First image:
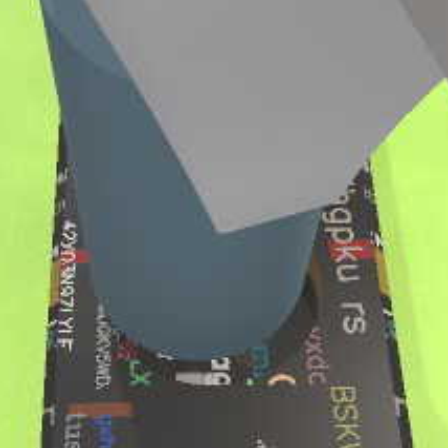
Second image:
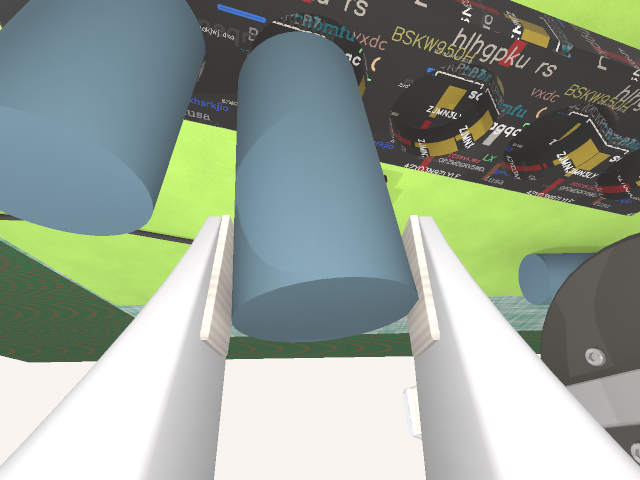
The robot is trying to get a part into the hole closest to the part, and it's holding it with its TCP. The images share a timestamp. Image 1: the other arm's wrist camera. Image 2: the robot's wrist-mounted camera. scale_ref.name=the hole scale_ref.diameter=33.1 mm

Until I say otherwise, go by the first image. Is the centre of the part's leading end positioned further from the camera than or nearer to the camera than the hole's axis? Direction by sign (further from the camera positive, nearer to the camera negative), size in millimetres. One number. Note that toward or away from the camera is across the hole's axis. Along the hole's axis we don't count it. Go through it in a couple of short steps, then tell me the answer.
The first image: leading end at (197, 259), hole at (210, 284)
The second image: leading end at (298, 93), hole at (306, 80)
Let g be the gap along the axis, d the offset away from the first image's camera, and s the offset to the right in the first image
s ≈ -1.9 mm
In the first image it looks 3.6 mm out along the axis: 0.52 g + 0.85 d + 0.01 s = 3.6
In the second image it looks 3.3 mm out along the axis: 0.54 g - 0.19 d - 0.82 s = 3.3
Solving: g = 3.9 mm, d = 1.9 mm
=> 1.9

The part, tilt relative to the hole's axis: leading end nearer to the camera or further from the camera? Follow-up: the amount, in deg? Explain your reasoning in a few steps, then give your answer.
If it were straight, the part would be seen about 33° from end-on
It's seen about 27° from end-on
Its rear end leans 33 - 27 = 6° nearer to the camera, so its leading end points further from the camera
=> Further, 6 degrees

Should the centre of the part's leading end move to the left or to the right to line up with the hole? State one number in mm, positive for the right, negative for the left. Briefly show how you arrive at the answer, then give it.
Leading end at (197, 259), hole at (210, 284)
Gap along the axis ≈ 3.9 mm
Pushed straight in, it lands at (197, 273)
Its miss has a component of 12.9 px to the left
Scale that way ≈ 6.7 px/mm
Offset = 12.9 / 6.7 = 1.9 mm
=> 1.9
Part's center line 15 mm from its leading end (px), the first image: (198, 209)
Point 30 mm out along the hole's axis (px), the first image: (209, 156)
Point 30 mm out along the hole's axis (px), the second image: (304, 160)
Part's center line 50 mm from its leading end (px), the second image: (318, 255)
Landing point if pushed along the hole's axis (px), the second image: (298, 84)

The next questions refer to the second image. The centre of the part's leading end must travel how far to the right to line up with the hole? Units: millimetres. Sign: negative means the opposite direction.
2.2

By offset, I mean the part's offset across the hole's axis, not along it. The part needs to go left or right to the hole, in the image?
Right

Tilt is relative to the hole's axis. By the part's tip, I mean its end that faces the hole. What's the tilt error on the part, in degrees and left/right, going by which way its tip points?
6° left

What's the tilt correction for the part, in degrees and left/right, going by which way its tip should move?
6° right
